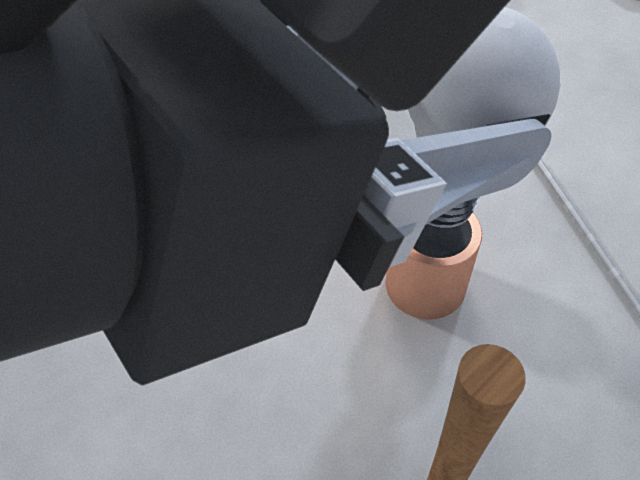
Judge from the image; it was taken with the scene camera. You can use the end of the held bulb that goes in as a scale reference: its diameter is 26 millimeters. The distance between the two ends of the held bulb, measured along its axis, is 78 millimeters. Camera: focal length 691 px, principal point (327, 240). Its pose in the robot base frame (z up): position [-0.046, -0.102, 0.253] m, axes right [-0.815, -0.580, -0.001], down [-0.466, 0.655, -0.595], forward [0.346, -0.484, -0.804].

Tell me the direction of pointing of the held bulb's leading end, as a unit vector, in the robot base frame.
[0.07, 0.07, -0.99]
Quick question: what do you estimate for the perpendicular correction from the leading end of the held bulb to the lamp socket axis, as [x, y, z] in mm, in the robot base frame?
[-0.6, -2.1, 0.0]
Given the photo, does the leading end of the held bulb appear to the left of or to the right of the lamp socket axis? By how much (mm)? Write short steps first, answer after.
Leading end at (439, 202), lamp socket at (437, 229)
Gap along the axis ≈ 18.4 mm
Pushed straight in, it lands at (433, 232)
Its miss has a component of 3.3 px left
Scale that way ≈ 2.6 px/mm
Offset = 3.3 / 2.6 = 1.3 mm
Final answer: left, 1.3 mm
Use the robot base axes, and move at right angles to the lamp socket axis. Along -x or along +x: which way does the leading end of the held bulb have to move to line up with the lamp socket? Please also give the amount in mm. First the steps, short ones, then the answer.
Move right ≈ 1.3 mm, along [-0.93, -0.36, 0.00]
Move to the far side ≈ 1.8 mm, along [0.36, -0.93, 0.00]
x: 1.3 × -0.93 + 1.8 × 0.36 = -0.6 mm
Final answer: -x, 0.6 mm
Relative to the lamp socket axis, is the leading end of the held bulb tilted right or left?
left
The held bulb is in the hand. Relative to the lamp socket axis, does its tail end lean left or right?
right
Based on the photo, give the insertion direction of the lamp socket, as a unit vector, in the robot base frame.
[0.00, 0.00, -1.00]
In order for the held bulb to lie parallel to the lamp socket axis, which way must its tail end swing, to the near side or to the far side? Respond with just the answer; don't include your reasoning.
near side
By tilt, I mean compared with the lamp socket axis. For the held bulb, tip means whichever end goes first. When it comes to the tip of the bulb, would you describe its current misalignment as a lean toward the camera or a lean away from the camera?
Toward
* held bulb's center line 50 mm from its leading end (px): (476, 97)
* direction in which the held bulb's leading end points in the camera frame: [-0.10, 0.60, 0.79]
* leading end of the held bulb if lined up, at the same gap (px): (443, 199)
